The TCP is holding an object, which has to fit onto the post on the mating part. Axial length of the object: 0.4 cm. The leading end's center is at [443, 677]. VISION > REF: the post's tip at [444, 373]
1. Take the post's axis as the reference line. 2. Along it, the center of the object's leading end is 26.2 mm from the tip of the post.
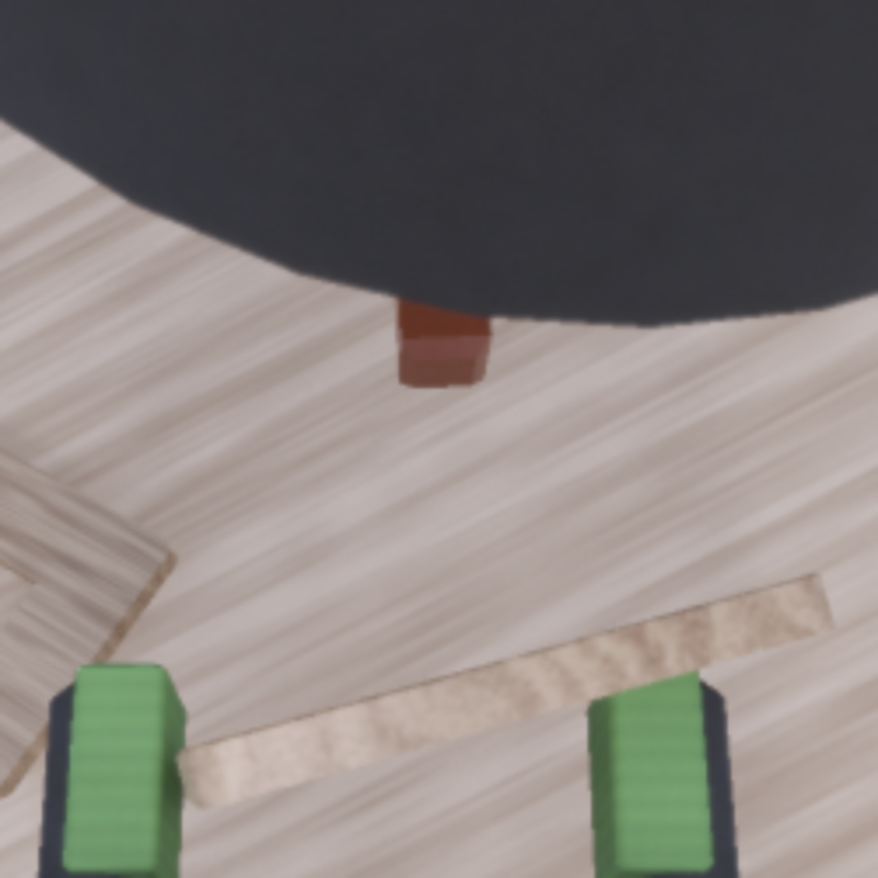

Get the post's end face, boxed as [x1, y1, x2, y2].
[414, 358, 476, 388]
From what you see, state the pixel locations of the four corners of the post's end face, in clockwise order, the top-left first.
[416, 360], [476, 358], [471, 386], [414, 388]
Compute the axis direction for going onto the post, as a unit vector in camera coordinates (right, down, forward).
[-0.04, -0.98, 0.18]
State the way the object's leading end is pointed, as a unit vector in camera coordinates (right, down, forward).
[-0.27, -0.96, -0.05]
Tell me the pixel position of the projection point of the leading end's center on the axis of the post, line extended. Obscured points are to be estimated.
[461, 668]
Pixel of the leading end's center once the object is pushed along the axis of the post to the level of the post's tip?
[427, 389]
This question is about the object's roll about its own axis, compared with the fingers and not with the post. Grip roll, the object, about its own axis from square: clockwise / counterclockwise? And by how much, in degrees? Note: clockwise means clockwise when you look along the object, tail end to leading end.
11 degrees clockwise
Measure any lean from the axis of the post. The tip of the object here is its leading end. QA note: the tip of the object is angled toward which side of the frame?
Left
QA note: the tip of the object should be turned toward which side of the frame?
Right
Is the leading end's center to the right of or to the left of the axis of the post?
left
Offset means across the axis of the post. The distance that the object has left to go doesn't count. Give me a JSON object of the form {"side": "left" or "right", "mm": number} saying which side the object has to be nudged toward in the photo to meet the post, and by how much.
{"side": "right", "mm": 1.6}
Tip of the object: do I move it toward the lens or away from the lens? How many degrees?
Away from the lens, 14°
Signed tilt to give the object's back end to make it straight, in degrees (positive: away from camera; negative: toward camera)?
-14°
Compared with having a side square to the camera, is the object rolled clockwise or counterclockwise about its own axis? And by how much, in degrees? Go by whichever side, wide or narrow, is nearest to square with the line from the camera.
13 degrees clockwise
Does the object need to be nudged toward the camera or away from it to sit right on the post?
Toward it
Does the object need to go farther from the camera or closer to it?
Closer to the camera, by 2.7 mm.
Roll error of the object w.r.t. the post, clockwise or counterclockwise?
clockwise
